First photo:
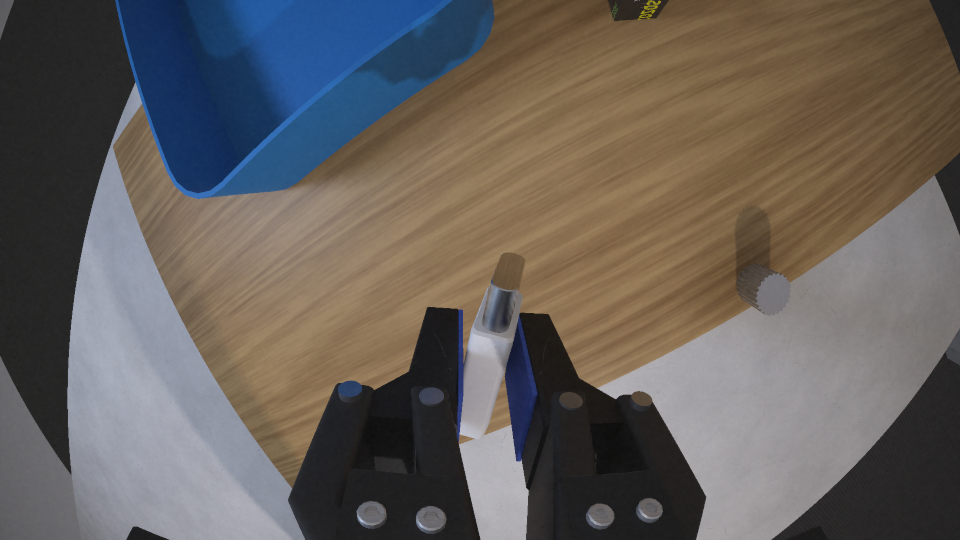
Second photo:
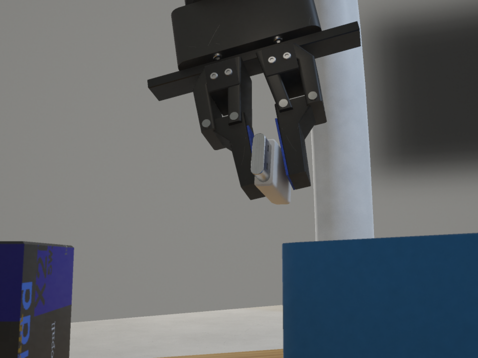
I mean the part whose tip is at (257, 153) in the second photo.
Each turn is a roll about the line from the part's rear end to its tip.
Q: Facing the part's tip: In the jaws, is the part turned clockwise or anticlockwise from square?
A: Clockwise

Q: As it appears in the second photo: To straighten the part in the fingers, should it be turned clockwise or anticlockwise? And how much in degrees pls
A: Anticlockwise, 13°

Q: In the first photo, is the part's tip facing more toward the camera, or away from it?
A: Toward
